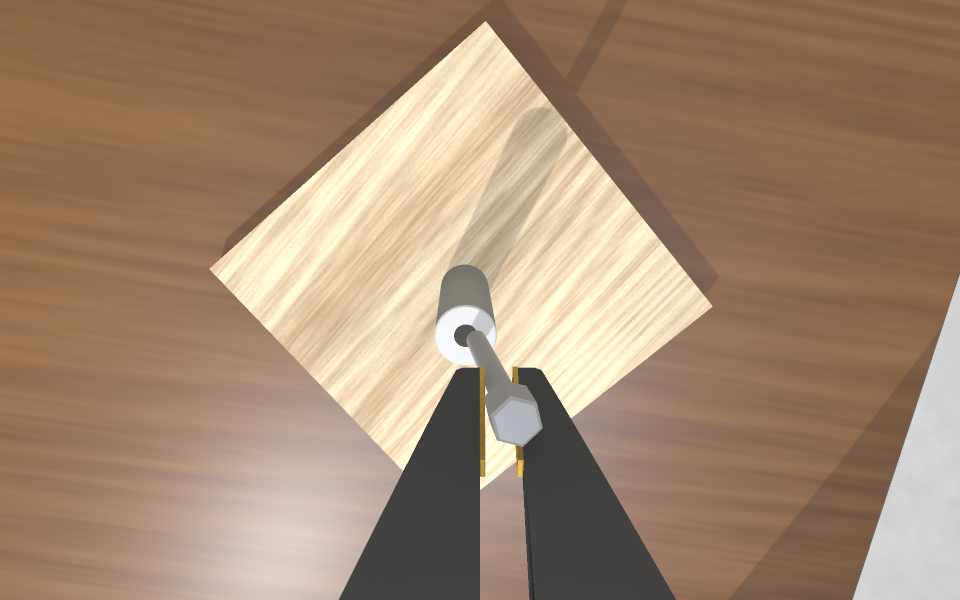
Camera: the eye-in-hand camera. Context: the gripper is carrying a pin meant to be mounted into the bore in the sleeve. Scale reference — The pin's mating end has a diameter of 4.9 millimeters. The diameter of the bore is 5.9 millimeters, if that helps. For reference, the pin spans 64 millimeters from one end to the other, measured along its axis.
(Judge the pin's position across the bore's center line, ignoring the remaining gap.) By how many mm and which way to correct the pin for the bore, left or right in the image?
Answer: 2.6 mm left
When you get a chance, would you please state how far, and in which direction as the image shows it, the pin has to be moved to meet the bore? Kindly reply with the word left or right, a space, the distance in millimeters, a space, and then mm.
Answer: left 2.6 mm
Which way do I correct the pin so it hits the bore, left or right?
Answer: left
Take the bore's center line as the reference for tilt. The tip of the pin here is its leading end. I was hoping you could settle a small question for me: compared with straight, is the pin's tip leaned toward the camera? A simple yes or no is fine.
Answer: No
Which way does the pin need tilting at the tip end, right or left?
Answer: Right
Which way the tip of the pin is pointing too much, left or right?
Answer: It points too much to the left.
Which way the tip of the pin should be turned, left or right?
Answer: It should be turned to the right.
